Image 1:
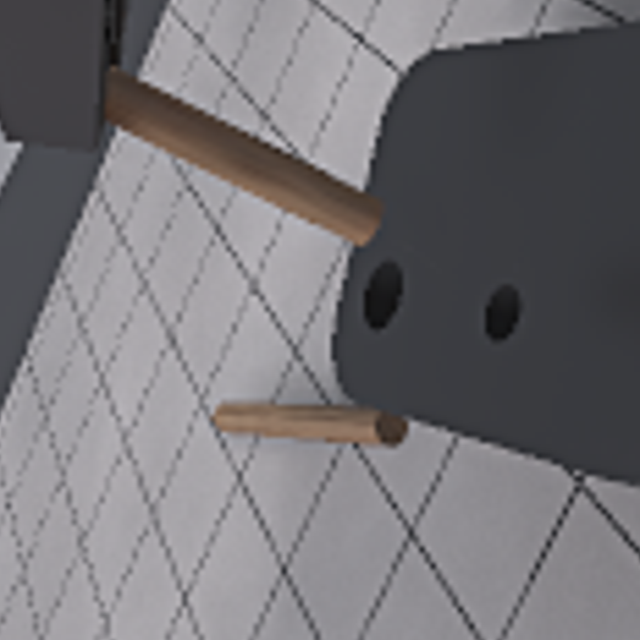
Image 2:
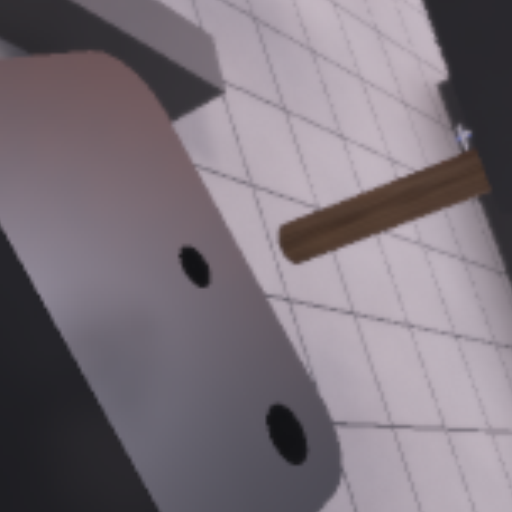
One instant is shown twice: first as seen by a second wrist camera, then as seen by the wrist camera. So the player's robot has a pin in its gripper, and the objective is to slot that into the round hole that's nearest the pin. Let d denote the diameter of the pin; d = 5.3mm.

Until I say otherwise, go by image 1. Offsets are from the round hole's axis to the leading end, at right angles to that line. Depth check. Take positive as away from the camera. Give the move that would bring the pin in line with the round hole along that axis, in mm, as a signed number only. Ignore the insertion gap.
-3.6
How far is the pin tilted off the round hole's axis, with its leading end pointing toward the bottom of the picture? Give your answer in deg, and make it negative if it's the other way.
10
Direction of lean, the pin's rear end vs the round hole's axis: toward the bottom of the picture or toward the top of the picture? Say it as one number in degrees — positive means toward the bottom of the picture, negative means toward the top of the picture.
-10
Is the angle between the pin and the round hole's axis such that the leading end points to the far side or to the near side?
Near side
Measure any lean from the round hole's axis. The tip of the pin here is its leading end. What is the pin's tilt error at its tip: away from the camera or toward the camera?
The tip is off by 7° toward the camera.
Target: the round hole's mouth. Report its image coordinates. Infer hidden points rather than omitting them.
[502, 313]
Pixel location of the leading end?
[369, 222]
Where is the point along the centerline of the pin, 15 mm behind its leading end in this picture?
[239, 158]
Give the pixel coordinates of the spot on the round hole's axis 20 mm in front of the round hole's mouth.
[330, 265]
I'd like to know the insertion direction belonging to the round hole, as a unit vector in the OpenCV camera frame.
[0.90, 0.30, 0.32]
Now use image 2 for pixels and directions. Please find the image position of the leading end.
[292, 243]
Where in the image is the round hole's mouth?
[195, 266]
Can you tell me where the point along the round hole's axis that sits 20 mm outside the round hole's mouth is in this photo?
[328, 196]
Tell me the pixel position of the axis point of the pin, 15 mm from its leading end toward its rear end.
[395, 203]
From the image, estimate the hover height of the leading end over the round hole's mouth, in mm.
15.3
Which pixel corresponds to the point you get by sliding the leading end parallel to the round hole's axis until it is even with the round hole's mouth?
[187, 298]
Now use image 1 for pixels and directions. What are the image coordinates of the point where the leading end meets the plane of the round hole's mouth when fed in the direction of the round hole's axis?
[495, 259]
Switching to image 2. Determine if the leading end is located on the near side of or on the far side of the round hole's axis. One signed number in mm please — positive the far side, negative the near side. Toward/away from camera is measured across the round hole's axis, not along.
-5.4
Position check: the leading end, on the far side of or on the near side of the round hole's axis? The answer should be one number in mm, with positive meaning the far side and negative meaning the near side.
-5.4
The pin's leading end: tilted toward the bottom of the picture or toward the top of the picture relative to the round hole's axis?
Up
